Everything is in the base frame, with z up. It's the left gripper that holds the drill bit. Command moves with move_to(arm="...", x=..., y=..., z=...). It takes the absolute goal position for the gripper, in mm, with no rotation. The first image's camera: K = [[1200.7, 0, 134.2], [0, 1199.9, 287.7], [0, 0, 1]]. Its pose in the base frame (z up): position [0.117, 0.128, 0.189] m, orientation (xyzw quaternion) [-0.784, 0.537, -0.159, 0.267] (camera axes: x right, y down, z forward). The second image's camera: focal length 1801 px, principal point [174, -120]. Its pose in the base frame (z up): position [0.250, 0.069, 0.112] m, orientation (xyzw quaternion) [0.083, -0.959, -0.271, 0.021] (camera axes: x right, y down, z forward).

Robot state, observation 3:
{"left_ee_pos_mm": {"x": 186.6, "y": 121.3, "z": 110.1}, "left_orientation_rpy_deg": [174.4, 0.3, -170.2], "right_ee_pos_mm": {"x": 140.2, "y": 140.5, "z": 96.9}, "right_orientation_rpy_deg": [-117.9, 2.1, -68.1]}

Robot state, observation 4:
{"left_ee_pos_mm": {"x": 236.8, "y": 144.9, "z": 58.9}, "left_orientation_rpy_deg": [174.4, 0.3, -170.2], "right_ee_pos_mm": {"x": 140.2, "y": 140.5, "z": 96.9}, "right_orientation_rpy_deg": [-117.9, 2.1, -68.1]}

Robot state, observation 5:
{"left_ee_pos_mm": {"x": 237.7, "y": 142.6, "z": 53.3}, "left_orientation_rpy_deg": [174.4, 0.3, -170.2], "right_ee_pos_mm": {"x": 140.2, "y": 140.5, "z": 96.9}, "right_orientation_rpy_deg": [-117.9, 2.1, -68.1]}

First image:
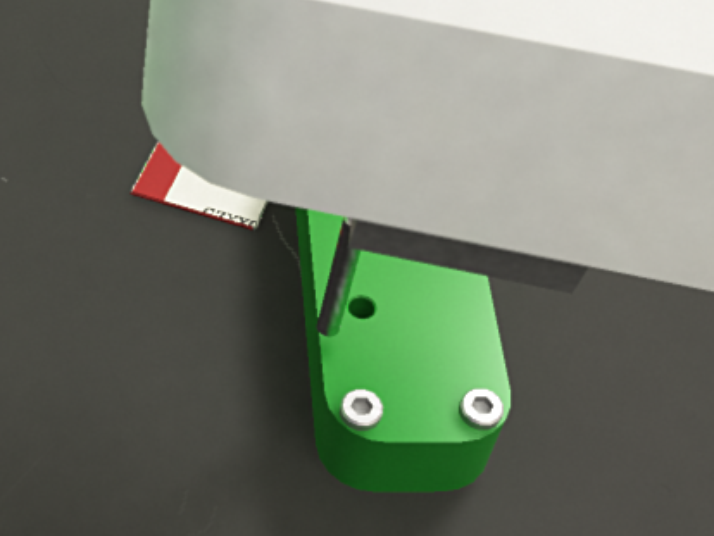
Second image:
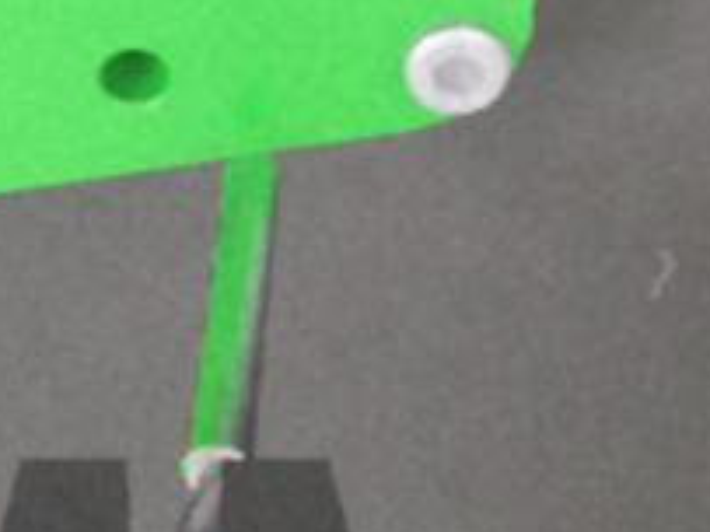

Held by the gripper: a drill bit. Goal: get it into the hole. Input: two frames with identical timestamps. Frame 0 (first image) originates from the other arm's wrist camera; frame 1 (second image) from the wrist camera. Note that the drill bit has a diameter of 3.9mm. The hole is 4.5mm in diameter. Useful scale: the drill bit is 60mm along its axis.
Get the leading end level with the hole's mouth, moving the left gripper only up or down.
move_to(arm="left", x=237.7, y=142.6, z=50.2)

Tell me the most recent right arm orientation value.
[-117.9, 2.1, -68.1]

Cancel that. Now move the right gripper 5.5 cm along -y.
move_to(arm="right", x=140.2, y=85.5, z=96.9)
